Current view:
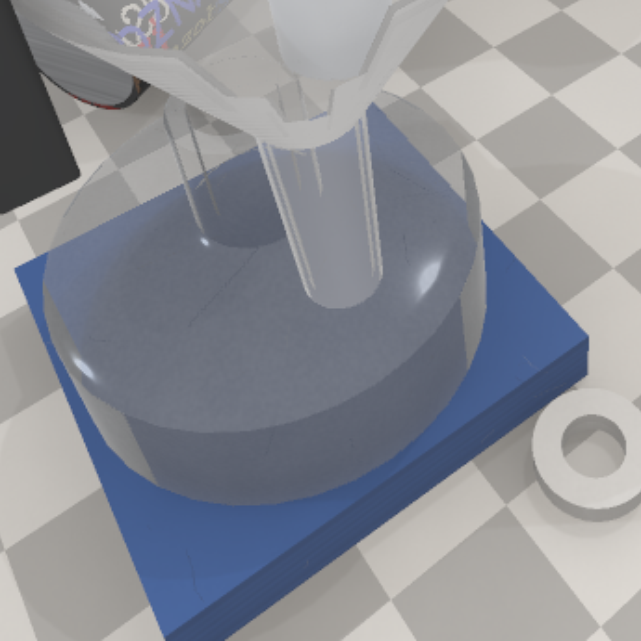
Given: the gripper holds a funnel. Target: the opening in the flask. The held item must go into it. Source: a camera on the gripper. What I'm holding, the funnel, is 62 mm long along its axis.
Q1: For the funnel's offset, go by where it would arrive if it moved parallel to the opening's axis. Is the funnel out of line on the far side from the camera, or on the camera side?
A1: On the camera side, 33.1 mm.

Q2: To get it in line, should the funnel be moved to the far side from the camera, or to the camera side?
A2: To the far side from the camera, 33.1 mm.

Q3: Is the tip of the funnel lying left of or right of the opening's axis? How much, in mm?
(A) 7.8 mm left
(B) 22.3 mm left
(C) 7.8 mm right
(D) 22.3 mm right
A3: C

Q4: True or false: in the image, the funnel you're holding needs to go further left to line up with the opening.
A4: True

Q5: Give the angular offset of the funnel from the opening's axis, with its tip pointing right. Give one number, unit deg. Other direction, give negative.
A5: 0
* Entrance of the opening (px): [232, 100]
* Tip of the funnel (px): [343, 274]
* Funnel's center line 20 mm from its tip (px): [316, 151]
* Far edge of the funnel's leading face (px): [334, 244]
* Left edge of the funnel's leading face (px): [304, 286]
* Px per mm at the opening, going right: 7.6
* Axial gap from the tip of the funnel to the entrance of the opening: 0.1 mm
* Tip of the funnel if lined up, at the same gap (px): [232, 100]
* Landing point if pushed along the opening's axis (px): [343, 275]
